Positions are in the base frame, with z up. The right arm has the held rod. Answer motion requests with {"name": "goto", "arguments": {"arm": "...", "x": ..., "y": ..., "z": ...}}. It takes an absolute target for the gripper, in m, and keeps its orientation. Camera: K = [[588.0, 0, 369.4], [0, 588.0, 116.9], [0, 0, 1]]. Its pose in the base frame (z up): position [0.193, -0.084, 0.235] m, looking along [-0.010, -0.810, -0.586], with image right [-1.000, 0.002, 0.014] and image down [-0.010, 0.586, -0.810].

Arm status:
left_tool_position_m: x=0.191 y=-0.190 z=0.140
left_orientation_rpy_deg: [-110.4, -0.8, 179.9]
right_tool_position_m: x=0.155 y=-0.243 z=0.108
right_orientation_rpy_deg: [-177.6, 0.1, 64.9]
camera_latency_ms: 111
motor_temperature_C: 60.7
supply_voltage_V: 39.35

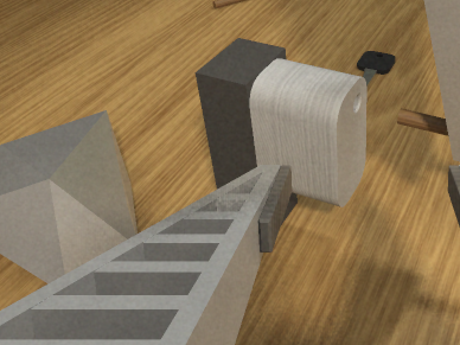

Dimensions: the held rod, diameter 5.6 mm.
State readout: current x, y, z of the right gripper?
x=0.155 y=-0.243 z=0.108

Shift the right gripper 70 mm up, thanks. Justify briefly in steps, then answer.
Now at x=0.155 y=-0.243 z=0.108
Move by x=0.000 y=0.000 z=0.070
x: 0.155 + 0.000 = 0.155
y: -0.243 + 0.000 = -0.243
z: 0.108 + 0.070 = 0.178
Answer: {"name": "goto", "arguments": {"arm": "right", "x": 0.155, "y": -0.243, "z": 0.178}}
